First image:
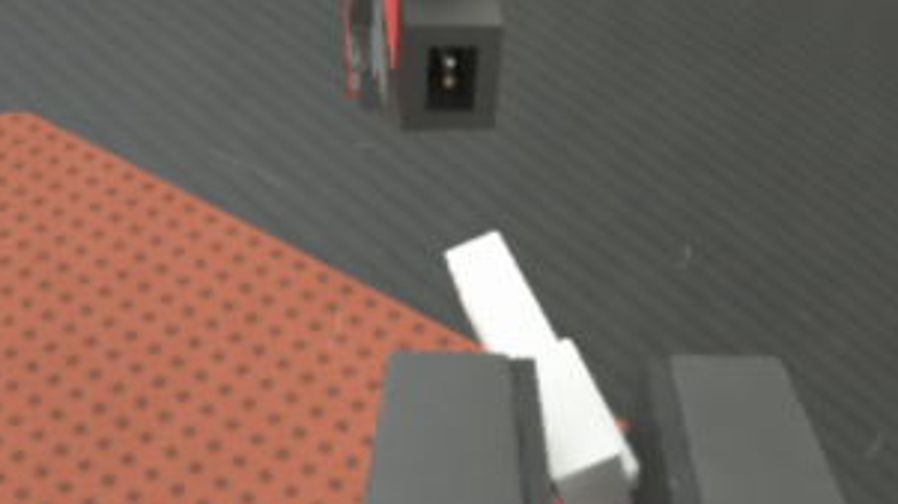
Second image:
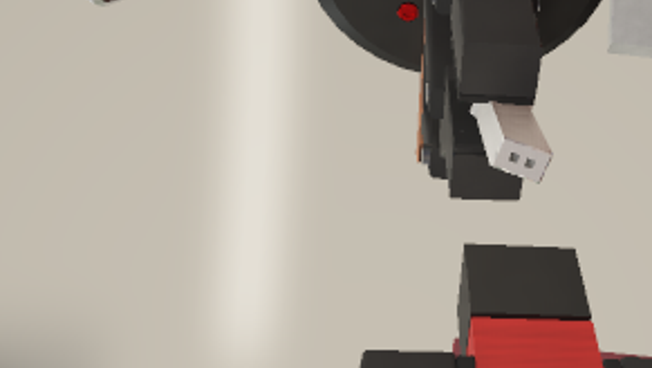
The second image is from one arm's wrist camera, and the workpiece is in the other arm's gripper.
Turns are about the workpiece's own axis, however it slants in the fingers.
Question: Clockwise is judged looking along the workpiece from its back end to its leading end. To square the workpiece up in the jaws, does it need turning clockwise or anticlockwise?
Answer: Clockwise
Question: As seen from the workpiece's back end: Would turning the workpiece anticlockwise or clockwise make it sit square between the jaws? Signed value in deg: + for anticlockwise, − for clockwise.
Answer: -18
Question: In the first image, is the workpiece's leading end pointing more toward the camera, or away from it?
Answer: Away
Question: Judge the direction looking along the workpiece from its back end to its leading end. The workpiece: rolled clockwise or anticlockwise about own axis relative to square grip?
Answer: Anticlockwise
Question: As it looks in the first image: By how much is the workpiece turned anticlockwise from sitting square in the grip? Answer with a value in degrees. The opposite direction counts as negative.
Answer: 18
